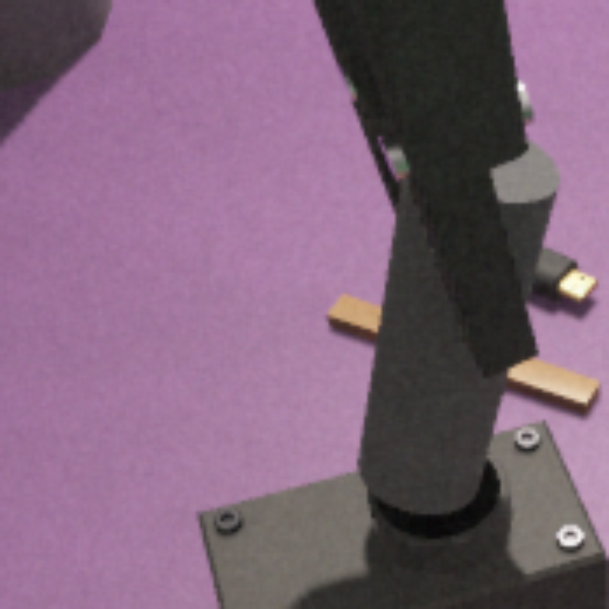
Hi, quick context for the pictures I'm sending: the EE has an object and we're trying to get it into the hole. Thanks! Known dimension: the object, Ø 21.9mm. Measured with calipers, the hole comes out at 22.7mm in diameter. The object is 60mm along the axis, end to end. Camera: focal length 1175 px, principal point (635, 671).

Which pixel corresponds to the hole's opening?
(438, 489)
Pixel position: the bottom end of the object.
(419, 471)
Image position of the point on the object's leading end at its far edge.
(409, 430)
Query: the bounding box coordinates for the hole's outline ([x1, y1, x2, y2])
[376, 442, 500, 538]
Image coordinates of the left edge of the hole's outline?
(376, 500)
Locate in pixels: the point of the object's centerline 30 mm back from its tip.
(448, 334)
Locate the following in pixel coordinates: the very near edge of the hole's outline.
(448, 537)
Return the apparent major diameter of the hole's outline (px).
125 px
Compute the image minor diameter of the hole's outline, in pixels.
95 px
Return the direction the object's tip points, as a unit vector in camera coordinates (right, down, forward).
[-0.29, 0.61, 0.73]
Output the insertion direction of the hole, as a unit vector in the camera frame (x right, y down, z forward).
[-0.02, 0.51, 0.86]
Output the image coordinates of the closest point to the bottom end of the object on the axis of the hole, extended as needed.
(435, 476)
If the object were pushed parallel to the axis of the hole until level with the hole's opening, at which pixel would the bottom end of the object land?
(422, 484)
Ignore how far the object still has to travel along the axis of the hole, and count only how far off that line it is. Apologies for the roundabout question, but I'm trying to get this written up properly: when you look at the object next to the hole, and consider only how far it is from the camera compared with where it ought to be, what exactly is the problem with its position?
It's too far from the camera
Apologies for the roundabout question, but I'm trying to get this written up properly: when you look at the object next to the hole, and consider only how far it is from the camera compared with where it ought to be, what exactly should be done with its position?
Move it closer to the camera
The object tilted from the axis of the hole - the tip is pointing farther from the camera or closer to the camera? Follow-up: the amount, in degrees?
Closer, 4.7°
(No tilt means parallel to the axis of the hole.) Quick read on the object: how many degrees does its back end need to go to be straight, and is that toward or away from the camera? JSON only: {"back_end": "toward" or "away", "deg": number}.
{"back_end": "toward", "deg": 4.7}
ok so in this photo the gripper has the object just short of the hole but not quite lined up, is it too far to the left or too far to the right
too far to the left
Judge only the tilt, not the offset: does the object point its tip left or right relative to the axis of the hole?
Left
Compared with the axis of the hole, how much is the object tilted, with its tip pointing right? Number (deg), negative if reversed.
-17.6
